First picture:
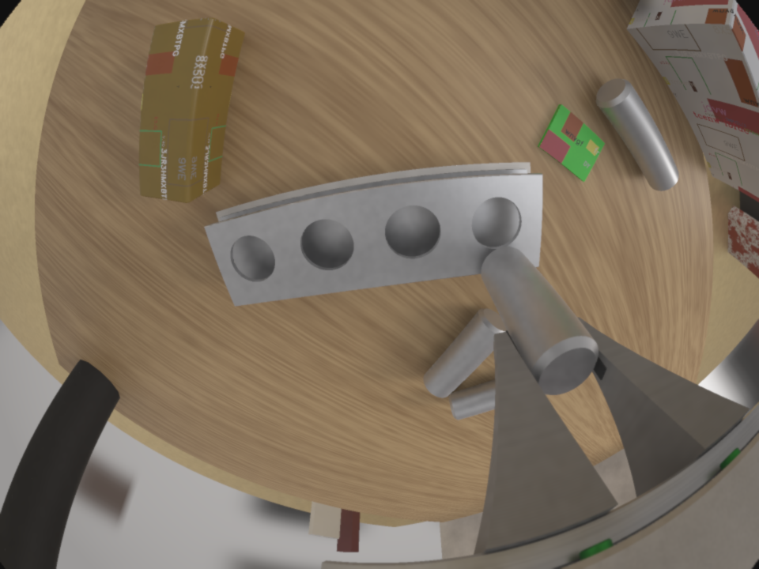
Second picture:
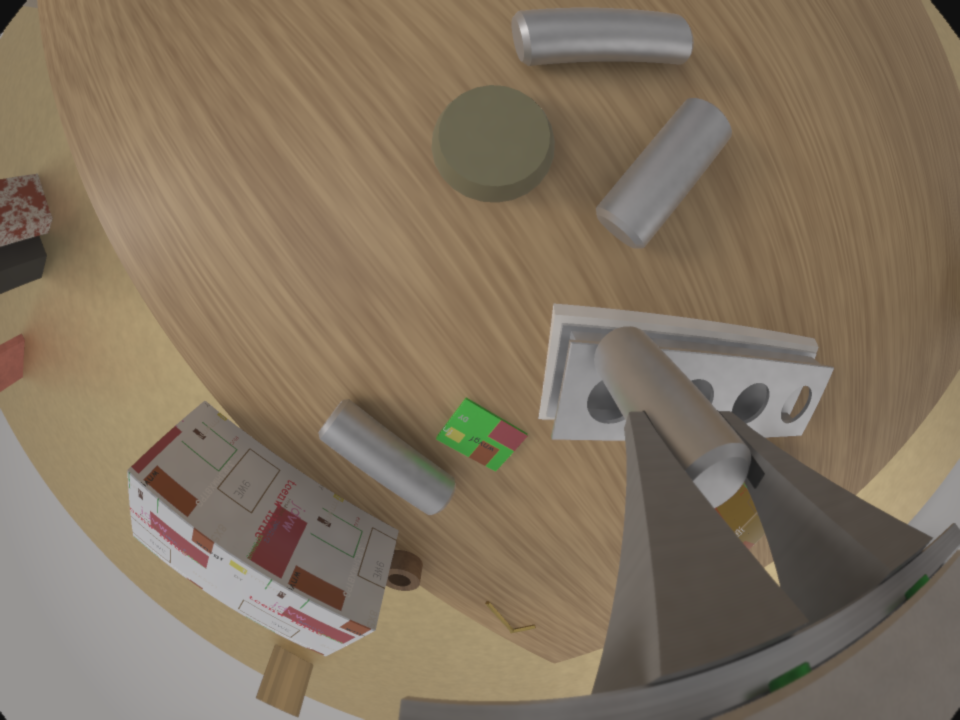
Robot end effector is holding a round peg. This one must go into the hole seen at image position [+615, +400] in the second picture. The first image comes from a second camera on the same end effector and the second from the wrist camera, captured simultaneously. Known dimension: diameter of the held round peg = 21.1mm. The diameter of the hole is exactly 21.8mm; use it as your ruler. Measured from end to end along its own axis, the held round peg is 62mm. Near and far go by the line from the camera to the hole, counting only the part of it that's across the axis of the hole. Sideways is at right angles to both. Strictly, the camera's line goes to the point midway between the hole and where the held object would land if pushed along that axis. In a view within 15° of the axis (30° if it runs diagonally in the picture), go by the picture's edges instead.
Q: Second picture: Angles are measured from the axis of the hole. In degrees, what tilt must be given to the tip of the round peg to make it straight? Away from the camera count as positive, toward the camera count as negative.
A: +2°
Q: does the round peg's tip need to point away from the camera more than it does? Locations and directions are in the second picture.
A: yes
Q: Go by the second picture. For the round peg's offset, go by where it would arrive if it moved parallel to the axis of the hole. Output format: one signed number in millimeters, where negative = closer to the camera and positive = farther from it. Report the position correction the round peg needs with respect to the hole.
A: 16.8
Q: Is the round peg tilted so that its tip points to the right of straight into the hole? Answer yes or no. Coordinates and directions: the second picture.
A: no
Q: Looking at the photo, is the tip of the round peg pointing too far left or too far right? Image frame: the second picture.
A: It's pointing too far left.
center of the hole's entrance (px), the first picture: x=497, y=223
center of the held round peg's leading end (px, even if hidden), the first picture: x=503, y=268
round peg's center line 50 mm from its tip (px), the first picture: x=551, y=343
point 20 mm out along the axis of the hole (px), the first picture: x=517, y=240
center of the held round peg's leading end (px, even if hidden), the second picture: x=621, y=352
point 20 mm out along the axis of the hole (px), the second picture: x=632, y=434
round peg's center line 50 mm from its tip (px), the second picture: x=692, y=450
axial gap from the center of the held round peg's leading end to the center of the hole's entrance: 0.6 mm
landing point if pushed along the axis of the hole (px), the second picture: x=620, y=351
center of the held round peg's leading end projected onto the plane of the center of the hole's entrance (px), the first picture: x=502, y=267
